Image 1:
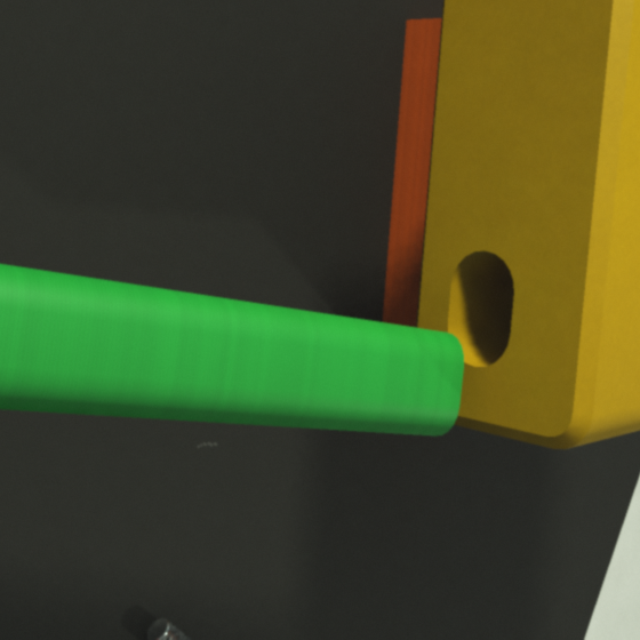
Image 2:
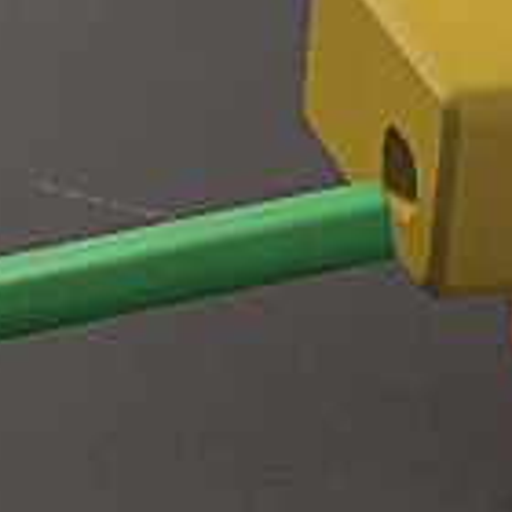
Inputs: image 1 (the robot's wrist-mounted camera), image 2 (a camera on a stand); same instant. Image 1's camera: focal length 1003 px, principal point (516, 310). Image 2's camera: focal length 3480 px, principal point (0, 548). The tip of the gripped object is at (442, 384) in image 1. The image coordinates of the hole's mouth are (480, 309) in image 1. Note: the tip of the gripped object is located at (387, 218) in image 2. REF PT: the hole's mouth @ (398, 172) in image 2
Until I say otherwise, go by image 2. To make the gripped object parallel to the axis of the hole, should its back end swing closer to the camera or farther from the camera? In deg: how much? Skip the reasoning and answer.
12° closer
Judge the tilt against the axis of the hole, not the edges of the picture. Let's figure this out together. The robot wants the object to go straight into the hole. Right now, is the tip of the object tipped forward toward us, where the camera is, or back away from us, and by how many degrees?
Forward toward us, 12 degrees.
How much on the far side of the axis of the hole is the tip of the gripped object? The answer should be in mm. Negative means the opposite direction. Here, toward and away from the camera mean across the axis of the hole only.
-8
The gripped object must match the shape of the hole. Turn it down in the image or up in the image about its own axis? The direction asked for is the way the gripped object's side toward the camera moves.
Down
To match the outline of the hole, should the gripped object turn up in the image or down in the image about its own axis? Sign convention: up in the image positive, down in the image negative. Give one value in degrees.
-6
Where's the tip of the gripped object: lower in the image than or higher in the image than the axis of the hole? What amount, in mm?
6 mm lower
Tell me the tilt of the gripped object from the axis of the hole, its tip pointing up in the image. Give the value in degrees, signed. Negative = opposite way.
8
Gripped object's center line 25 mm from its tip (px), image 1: (274, 366)
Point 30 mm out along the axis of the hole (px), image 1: (314, 314)
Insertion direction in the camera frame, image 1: [0.57, -0.02, 0.82]
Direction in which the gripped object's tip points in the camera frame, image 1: [0.72, 0.13, 0.68]
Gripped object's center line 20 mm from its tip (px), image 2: (234, 250)
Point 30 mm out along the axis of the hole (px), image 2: (176, 185)
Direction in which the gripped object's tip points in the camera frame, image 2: [0.98, -0.20, -0.04]
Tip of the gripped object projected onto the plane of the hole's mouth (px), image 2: (420, 217)
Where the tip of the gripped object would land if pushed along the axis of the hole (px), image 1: (463, 381)
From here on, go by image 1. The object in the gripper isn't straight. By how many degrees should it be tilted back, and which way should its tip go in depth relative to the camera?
11°, tip away from the camera
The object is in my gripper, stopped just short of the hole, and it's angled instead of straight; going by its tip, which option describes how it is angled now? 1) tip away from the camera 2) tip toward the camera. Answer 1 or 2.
2
